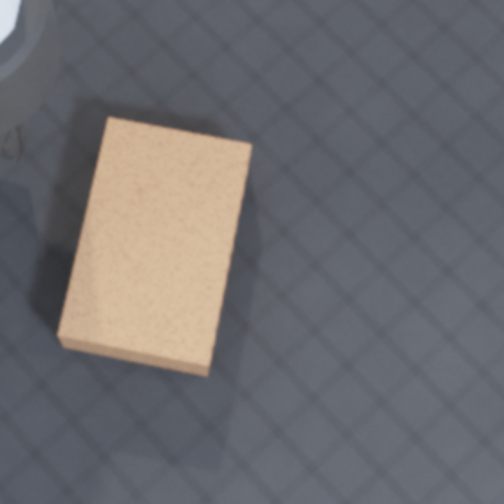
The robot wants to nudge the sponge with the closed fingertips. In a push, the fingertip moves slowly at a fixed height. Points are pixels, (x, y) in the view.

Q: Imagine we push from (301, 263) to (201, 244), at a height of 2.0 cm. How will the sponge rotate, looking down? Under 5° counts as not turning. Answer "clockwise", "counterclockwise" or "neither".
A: neither
